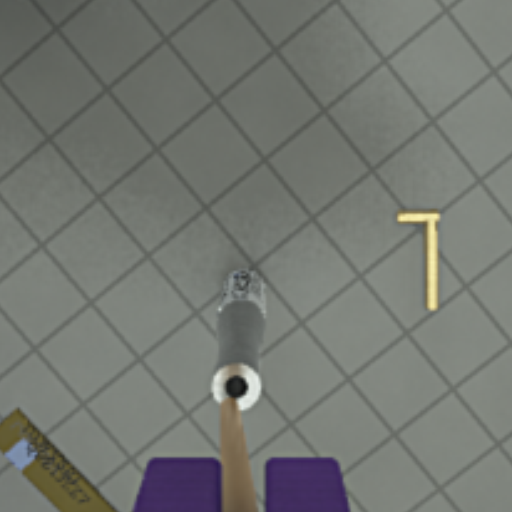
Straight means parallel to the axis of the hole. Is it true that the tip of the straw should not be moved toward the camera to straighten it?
No
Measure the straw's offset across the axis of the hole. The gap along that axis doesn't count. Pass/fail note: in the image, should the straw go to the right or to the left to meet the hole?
To the right
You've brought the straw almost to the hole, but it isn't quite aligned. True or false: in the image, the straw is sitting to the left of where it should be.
True
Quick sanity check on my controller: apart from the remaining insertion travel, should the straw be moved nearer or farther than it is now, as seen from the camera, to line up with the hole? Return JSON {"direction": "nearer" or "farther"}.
{"direction": "nearer"}
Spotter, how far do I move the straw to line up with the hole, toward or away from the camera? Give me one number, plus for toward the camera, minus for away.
+3 mm
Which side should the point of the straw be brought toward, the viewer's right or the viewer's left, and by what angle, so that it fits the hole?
The viewer's right, 2°
